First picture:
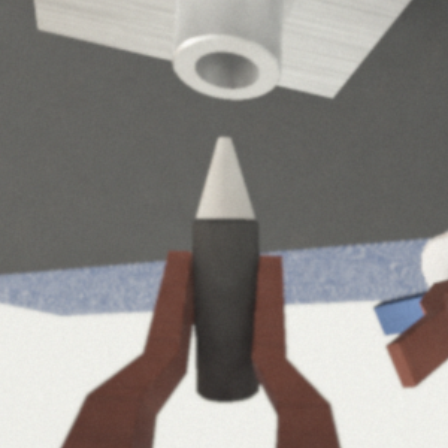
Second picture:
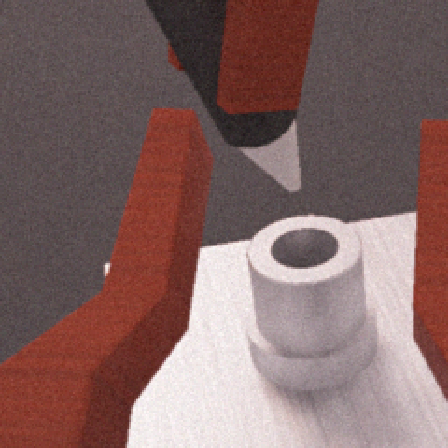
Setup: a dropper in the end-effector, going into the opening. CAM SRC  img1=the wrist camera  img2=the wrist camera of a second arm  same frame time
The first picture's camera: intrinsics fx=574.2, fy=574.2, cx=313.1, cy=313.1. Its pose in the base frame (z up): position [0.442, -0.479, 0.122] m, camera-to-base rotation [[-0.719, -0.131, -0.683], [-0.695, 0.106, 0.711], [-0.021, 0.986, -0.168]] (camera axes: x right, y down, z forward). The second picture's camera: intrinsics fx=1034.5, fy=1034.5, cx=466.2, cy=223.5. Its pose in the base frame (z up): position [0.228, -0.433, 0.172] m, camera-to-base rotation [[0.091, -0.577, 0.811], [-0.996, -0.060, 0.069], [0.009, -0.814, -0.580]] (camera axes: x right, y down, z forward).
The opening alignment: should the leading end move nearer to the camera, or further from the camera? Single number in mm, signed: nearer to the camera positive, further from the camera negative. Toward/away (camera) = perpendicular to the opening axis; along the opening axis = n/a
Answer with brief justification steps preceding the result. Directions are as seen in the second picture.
The second picture: leading end at [294, 186], opening at [304, 247]
The first picture: leading end at [224, 138], opening at [227, 71]
Let g be the gap along the axis, d the offset away from the second picture's camera, and s the offset to the right in the second picture
s ≈ -0.7 mm
In the second picture it looks 11.1 mm out along the axis: 0.81 g + 0.59 d = 11.1
In the first picture it looks 0.1 mm across the axis (right is positive): -0.95 d + 0.31 s = 0.1
Solving: g = 13.9 mm, d = -0.3 mm
Final answer: -0.3

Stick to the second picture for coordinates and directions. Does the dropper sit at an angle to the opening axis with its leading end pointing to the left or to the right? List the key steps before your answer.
Leading end at [294, 186]
30 mm back along its center line: [227, 59]
If it were straight, that would be at [278, 34]
The difference has a component of 52.4 px to the left
At about 6.28 px/mm, that's 52.4 / 6.28 = 8.3 mm
Its back end leans asin(8.3 / 30) = 16° that way, so its leading end points to the right
Final answer: Right

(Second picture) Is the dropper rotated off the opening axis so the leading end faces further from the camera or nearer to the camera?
Further
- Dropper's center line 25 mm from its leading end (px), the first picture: [226, 263]
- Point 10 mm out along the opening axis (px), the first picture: [225, 117]
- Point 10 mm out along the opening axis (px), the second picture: [300, 204]
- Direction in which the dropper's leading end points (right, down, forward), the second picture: [0.23, 0.65, 0.72]
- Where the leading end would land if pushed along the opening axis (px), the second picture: [300, 249]
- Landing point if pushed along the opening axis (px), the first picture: [227, 73]
